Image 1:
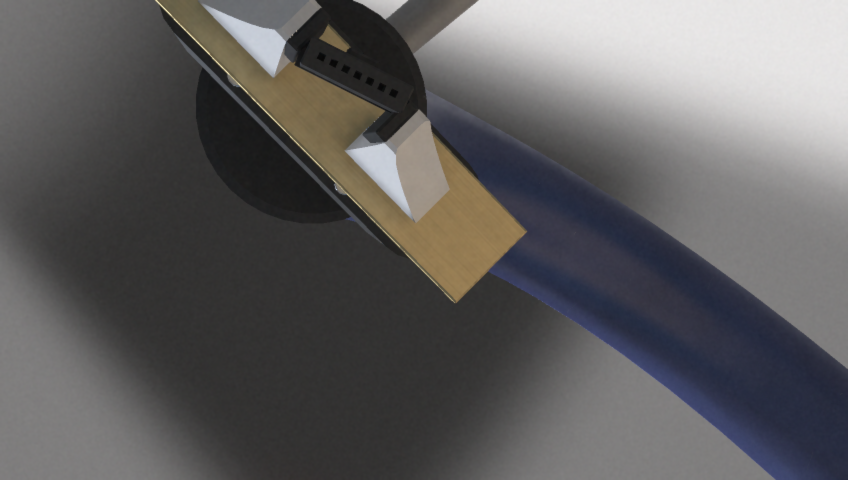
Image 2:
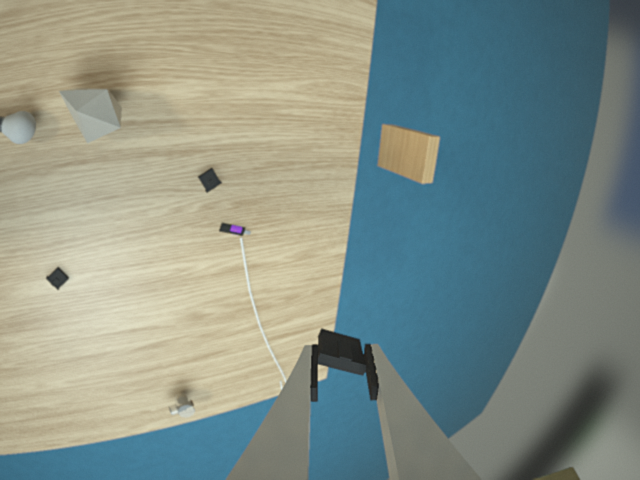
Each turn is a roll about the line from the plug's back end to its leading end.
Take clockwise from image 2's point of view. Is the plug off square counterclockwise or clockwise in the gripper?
Clockwise
